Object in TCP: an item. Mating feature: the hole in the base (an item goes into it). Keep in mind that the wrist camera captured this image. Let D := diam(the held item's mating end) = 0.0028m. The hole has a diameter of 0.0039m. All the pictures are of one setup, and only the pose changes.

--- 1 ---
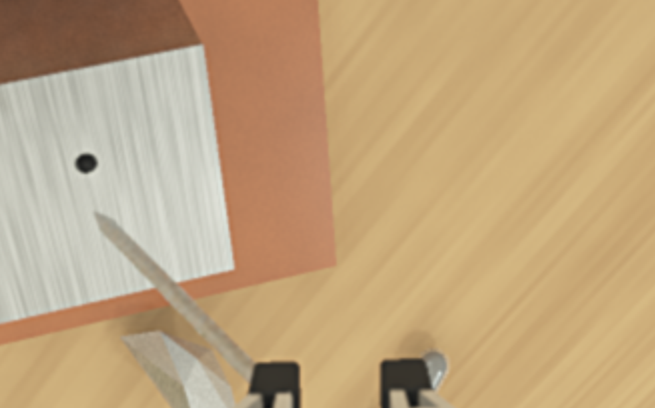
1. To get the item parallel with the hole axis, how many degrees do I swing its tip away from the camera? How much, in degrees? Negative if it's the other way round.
8
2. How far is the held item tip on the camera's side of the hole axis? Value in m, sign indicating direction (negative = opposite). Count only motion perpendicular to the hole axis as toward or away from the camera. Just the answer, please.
0.000
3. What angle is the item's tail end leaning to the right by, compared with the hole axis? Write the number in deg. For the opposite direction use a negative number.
18
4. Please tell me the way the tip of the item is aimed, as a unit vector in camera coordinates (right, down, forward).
[-0.60, -0.61, 0.51]

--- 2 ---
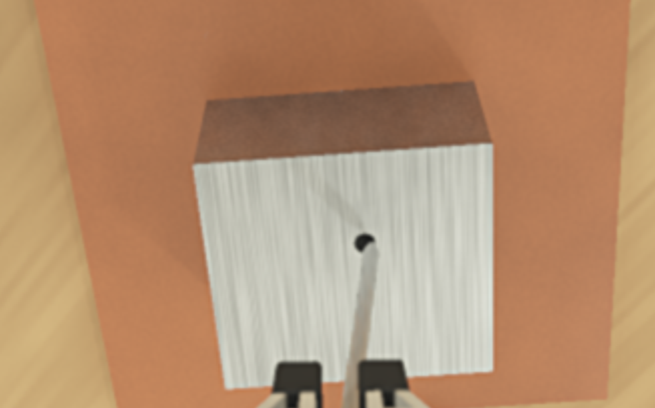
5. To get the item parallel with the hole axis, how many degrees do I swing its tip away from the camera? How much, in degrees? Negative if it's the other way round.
-1
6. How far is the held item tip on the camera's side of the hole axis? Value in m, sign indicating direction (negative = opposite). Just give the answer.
0.001
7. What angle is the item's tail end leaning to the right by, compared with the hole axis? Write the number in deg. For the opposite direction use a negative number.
-5
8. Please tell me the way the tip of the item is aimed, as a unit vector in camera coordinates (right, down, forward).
[0.07, -0.58, 0.81]

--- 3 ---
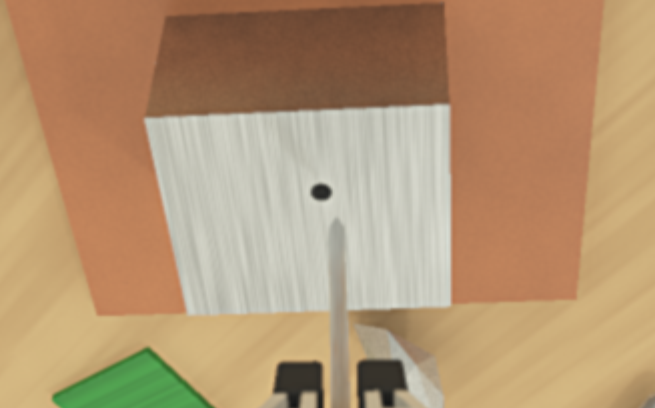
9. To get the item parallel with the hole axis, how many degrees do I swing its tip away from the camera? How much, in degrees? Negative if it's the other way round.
-10
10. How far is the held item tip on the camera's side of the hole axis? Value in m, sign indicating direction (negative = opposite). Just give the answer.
-0.001
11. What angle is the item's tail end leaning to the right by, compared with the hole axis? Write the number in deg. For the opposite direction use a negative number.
2
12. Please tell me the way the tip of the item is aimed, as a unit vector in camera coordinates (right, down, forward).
[-0.02, -0.64, 0.76]

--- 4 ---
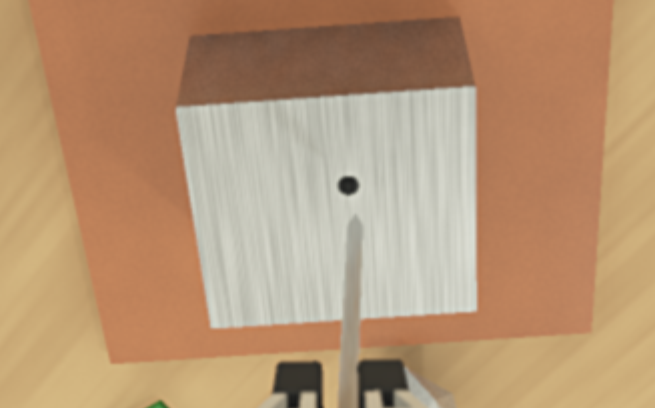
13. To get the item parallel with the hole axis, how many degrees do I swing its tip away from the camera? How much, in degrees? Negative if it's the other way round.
0
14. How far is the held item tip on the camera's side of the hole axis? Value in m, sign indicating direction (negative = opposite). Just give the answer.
-0.001
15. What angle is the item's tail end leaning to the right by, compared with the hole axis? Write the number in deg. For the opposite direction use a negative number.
-3
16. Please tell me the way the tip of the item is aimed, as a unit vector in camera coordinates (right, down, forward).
[0.03, -0.65, 0.76]

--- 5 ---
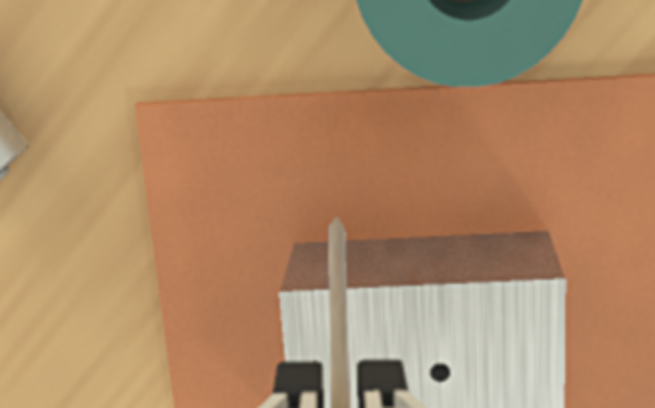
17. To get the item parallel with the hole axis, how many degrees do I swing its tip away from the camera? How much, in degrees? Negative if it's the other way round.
14
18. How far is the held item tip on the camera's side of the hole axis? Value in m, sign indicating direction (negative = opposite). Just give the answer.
0.028
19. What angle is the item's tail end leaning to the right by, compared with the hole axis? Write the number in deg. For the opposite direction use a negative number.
4
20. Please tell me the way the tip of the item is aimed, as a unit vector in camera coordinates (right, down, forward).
[-0.02, -0.64, 0.76]

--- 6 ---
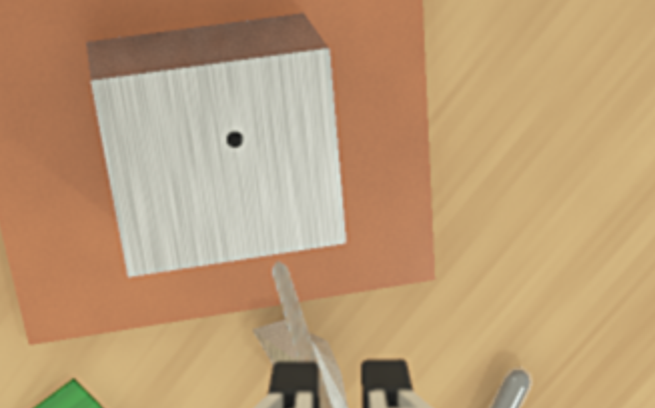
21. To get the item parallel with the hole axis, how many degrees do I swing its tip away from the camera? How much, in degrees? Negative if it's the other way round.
-1
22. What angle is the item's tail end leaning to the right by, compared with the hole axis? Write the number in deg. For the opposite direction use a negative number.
-2
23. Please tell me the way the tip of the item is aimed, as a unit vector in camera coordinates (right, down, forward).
[-0.17, -0.53, 0.83]

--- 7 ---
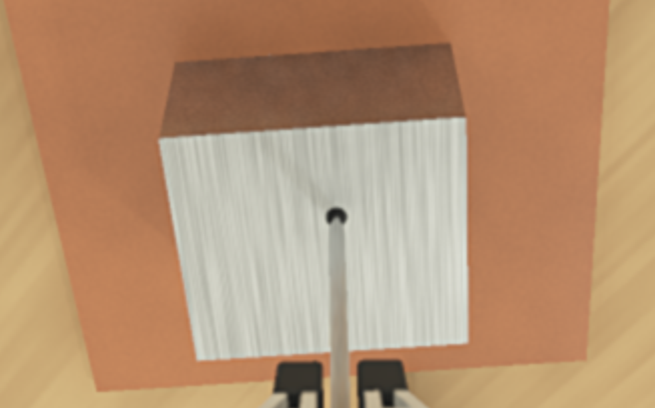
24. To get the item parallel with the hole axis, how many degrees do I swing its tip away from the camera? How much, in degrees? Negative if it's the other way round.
0
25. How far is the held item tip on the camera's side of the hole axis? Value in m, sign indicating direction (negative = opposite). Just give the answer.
0.000
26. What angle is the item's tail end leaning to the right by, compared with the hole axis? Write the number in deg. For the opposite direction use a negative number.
0
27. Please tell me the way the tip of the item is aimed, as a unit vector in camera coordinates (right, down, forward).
[-0.02, -0.64, 0.76]

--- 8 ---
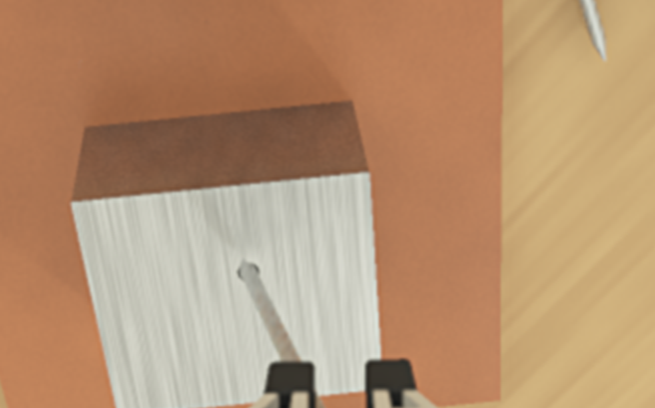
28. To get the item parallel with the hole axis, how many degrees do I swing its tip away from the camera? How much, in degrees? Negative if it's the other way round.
-5
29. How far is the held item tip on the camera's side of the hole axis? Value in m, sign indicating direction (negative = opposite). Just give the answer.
0.003
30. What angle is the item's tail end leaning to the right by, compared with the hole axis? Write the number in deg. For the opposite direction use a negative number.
10
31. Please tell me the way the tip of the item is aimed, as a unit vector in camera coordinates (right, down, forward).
[-0.26, -0.53, 0.81]
